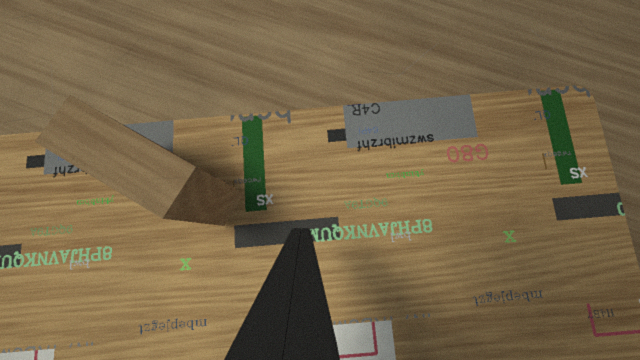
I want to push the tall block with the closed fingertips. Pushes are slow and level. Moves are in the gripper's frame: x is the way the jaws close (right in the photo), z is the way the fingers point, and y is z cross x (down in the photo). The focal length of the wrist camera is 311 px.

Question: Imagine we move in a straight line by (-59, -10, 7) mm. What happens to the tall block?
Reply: It slides, and turns clockwise by about 10° (seen from above).
